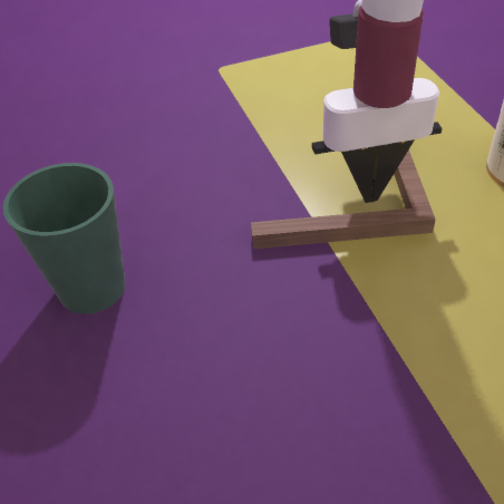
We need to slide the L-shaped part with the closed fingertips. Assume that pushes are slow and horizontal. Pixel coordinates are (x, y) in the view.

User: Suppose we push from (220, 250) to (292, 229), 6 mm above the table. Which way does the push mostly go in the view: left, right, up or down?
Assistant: right

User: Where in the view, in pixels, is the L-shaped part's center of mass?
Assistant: (369, 204)

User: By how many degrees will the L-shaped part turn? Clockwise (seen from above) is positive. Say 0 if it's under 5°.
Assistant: 0
